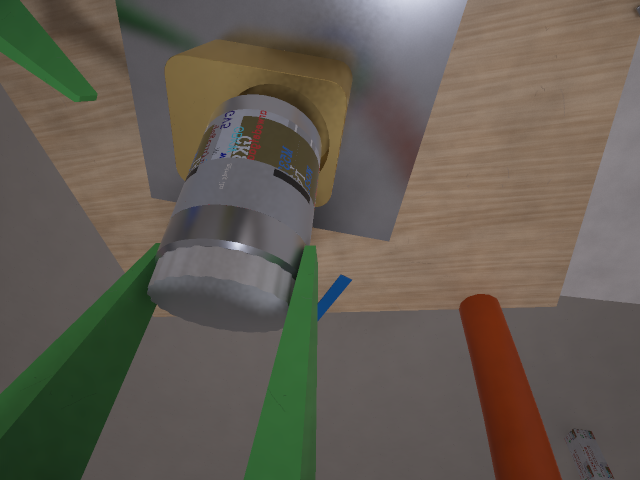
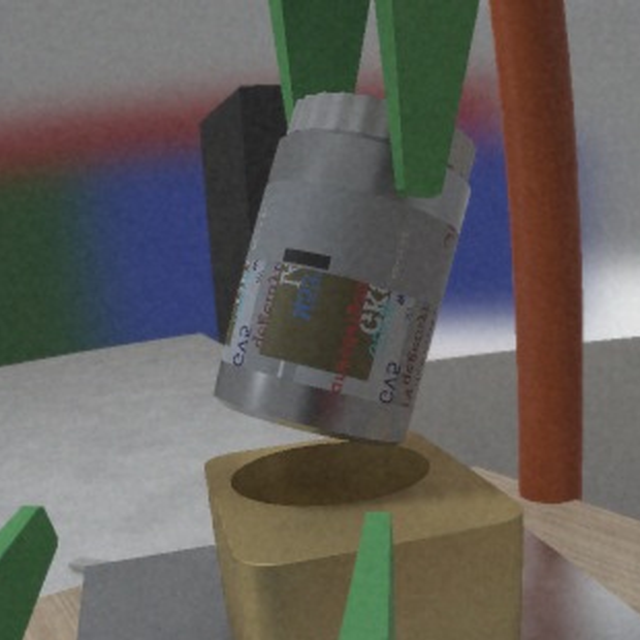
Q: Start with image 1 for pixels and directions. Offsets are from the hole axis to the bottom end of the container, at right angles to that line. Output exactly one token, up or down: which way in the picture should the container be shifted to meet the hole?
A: down
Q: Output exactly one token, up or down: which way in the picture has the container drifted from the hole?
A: up
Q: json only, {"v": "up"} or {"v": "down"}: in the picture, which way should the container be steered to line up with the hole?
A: {"v": "down"}
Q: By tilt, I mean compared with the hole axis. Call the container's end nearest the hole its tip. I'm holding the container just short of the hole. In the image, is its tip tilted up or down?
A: Up
